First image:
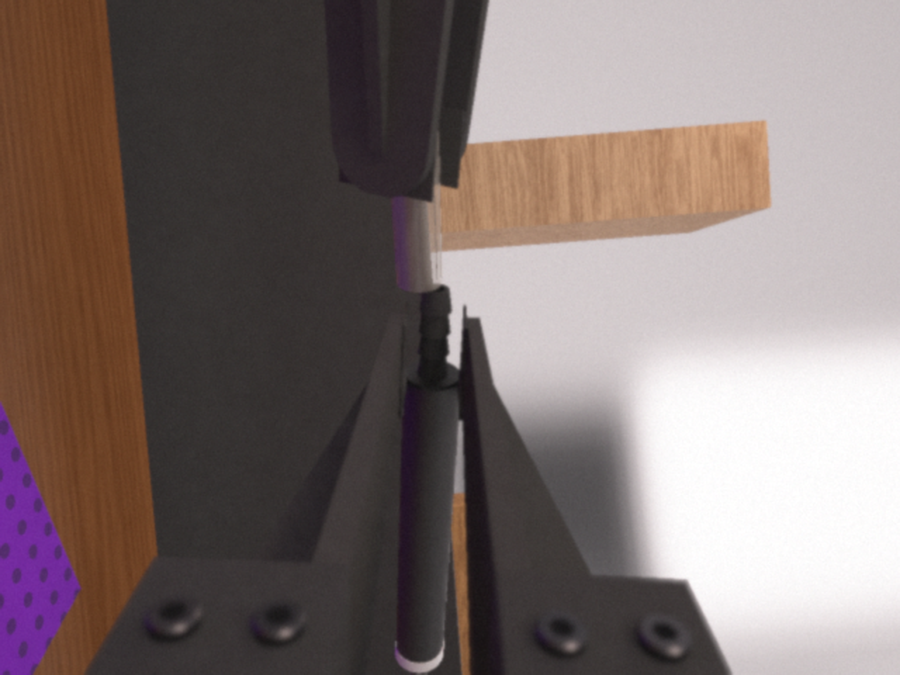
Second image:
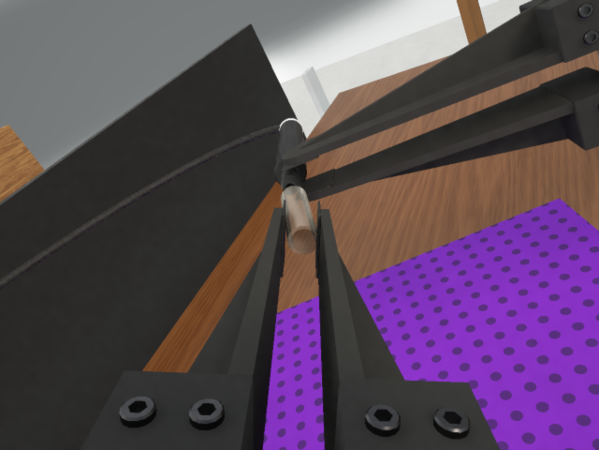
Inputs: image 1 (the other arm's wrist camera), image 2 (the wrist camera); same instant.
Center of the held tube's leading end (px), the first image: x=419, y=282
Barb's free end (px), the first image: x=436, y=288
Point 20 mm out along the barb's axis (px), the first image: x=441, y=198
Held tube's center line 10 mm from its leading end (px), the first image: x=417, y=239
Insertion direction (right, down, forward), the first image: [-0.05, 0.87, 0.49]
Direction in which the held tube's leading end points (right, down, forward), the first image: [0.02, 0.85, 0.53]
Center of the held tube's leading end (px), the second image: x=293, y=198
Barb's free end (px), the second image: x=290, y=188
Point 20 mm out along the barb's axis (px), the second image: x=289, y=205
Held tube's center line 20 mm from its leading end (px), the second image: x=298, y=219
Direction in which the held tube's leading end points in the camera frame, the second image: [-0.09, -0.40, 0.91]
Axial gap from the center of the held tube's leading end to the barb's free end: 1 mm
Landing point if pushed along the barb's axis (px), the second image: x=293, y=197
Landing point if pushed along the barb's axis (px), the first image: x=419, y=287

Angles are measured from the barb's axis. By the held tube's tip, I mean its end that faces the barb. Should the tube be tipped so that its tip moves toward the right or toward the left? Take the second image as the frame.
Its tip should move toward the right.

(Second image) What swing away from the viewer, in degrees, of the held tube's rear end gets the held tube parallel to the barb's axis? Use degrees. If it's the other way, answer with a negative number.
-2

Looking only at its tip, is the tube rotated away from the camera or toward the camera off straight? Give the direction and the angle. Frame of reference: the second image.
Toward the camera, 2°

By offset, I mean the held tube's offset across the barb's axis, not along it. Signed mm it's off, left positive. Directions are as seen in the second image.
-1 mm

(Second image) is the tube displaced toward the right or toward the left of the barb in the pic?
toward the right

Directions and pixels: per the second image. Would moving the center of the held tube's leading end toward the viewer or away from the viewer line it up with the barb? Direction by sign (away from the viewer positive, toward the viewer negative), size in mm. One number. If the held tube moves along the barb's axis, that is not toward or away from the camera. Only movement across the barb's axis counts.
-3

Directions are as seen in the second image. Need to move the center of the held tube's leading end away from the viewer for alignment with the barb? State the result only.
No

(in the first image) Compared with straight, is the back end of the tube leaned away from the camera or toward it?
Toward the camera

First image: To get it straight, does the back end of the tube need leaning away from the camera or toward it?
Away from the camera
